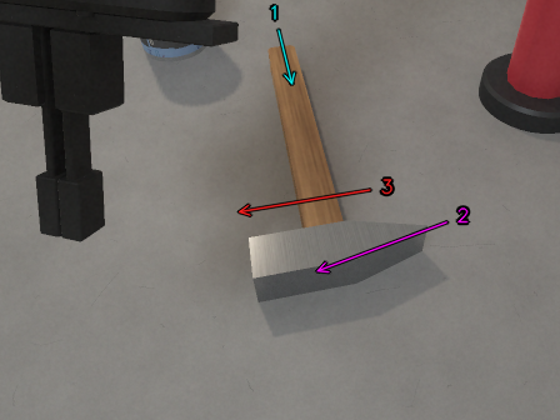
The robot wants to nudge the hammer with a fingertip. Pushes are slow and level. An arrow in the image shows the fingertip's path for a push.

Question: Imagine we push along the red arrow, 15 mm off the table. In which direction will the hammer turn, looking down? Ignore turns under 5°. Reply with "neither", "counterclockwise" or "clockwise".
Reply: counterclockwise
